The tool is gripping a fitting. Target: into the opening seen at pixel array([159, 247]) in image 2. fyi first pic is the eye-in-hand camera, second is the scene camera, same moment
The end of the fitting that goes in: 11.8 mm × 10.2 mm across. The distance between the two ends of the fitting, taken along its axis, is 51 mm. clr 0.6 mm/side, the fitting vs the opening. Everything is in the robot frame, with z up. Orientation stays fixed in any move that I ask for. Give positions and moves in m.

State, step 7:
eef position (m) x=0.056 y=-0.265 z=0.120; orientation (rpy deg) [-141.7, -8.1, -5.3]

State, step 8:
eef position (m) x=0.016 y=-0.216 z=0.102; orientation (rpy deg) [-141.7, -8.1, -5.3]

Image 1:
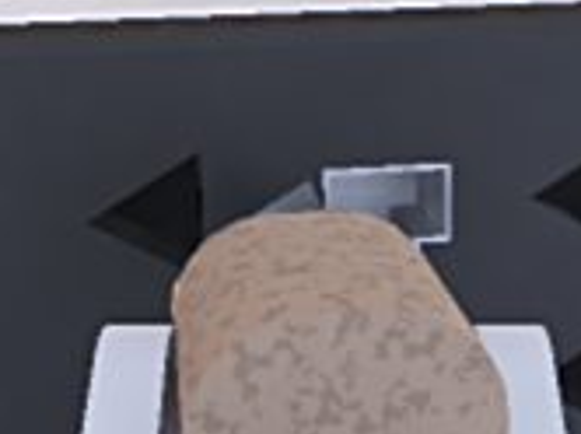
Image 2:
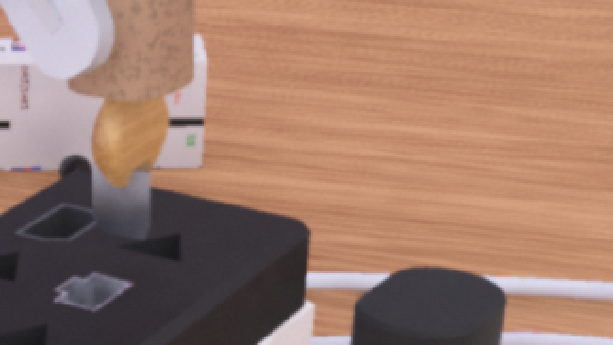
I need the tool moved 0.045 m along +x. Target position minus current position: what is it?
x=0.045 y=0.000 z=0.000
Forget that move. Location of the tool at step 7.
x=0.056 y=-0.265 z=0.120
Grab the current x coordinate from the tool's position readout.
0.016
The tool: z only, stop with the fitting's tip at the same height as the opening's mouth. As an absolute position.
x=0.016 y=-0.216 z=0.095
